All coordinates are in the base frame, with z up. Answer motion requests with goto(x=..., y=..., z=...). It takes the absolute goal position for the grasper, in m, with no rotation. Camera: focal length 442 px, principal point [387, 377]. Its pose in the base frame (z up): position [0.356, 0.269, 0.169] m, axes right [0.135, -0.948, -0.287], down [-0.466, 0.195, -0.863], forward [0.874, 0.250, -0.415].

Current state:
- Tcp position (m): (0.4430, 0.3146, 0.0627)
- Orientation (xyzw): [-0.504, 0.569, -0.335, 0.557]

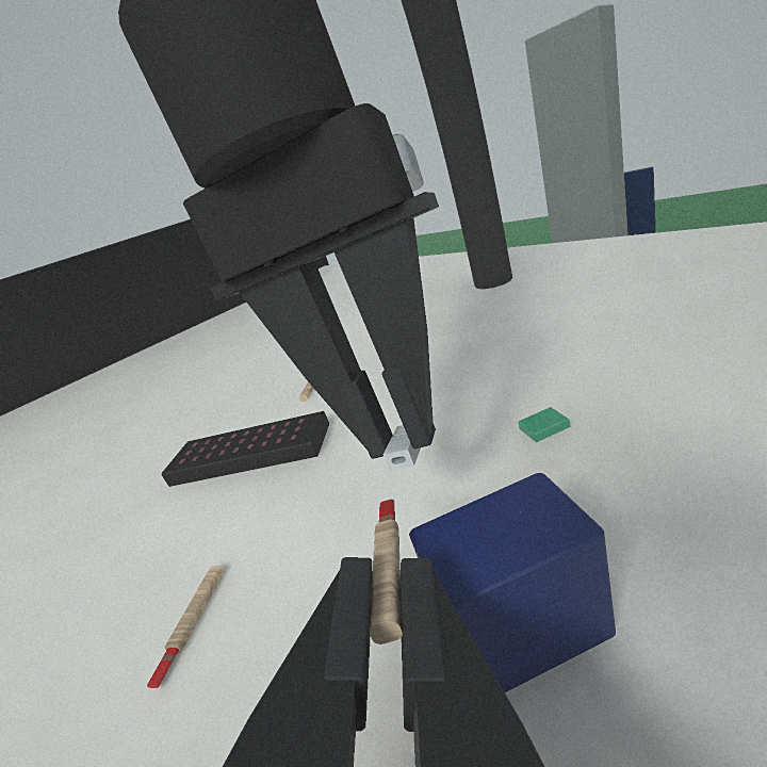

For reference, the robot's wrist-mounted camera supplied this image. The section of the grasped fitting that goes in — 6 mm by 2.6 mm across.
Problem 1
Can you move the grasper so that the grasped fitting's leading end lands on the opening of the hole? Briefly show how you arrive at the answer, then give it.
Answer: Now at (0.4430, 0.3146, 0.0627)
Move by (0.0284, -0.0006, -0.0020)
x: 0.4430 + 0.0284 = 0.4714
y: 0.3146 - 0.0006 = 0.3140
z: 0.0627 - 0.0020 = 0.0607
Answer: goto(x=0.4714, y=0.3140, z=0.0607)
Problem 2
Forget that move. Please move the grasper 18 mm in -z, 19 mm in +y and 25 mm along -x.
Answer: goto(x=0.4180, y=0.3336, z=0.0447)
